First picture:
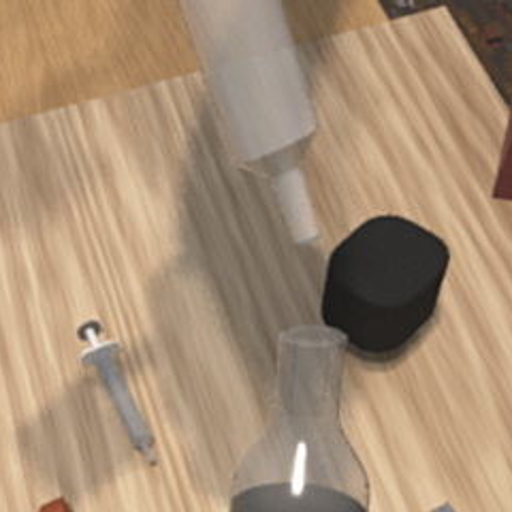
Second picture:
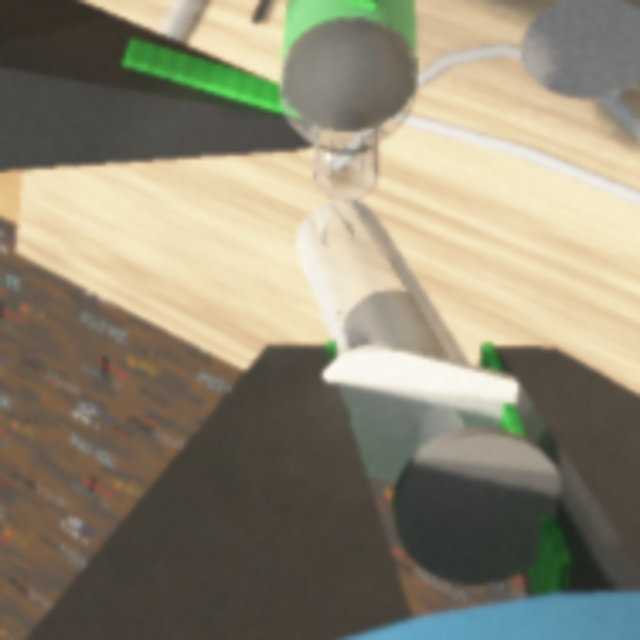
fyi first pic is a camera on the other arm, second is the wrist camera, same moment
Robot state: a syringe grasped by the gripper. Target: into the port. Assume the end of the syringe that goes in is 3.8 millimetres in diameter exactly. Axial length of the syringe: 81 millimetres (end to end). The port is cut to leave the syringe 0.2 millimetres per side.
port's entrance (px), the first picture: x=313, y=333
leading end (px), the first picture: x=308, y=241
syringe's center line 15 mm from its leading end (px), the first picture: x=265, y=113
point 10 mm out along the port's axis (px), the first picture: x=320, y=251
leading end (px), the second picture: x=327, y=215
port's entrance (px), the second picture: x=345, y=178
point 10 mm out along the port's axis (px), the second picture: x=344, y=225
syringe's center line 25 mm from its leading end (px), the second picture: x=359, y=277
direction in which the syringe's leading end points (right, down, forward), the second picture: [0.07, -0.34, 0.94]
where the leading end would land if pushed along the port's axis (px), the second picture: x=329, y=159
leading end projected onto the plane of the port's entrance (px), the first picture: x=299, y=340

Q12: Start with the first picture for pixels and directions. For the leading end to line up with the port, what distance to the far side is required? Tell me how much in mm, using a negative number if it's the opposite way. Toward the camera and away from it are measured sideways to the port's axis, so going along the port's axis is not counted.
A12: 3

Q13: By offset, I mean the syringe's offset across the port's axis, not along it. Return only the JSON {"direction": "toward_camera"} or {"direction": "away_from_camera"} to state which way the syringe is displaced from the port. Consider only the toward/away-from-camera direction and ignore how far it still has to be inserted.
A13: {"direction": "toward_camera"}

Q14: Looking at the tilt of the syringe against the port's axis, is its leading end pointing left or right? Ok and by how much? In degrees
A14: 22° right

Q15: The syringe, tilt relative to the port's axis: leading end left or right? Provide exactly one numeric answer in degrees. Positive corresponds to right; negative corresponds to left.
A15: 22

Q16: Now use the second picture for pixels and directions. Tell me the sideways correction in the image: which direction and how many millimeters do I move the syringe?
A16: Right, 2 mm

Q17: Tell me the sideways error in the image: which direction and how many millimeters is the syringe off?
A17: Left, 2 mm
